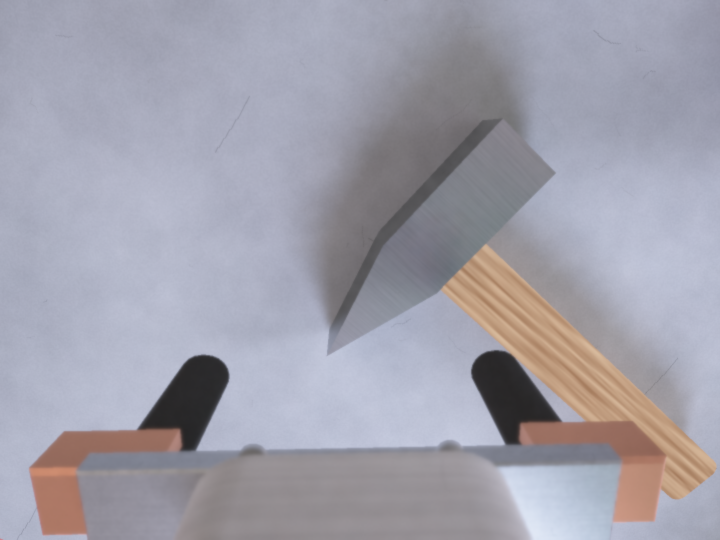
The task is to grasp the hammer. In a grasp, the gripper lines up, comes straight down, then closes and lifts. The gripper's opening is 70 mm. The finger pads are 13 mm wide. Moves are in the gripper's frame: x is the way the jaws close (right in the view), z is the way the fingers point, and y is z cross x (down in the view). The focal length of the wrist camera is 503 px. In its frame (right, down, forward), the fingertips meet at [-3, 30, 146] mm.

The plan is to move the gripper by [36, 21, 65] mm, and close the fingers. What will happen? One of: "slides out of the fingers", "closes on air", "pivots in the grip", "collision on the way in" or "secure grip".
collision on the way in
